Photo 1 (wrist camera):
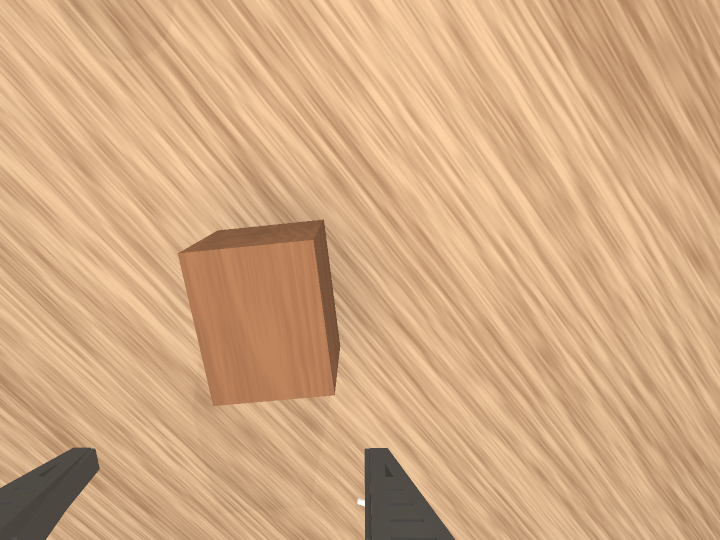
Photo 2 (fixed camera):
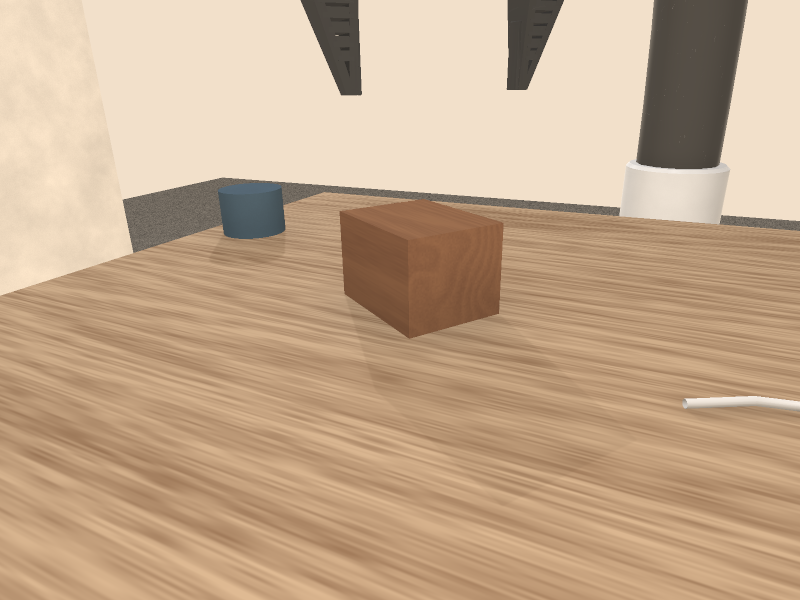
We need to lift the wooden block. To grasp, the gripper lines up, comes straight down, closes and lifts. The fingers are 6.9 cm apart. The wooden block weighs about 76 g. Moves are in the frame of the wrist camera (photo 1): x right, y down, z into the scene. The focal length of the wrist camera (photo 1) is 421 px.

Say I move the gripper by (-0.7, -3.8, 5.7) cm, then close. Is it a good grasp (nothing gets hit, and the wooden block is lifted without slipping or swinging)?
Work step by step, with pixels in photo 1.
Open fingertips: (170, 297) and (345, 297)
Their height above the table: 2.9 cm
Way in: clear.
The fingers overlap it by 1.3 cm from their tips.
Width at the pads: 4.8 cm
Once gripped, the pads press on it about 5° from head-on.
Weight: about 76 g
Center of mass: (271, 307), 0.8 cm horizontally from the middle of where it's gripped
The pads can hold that.
Answer: Yes.
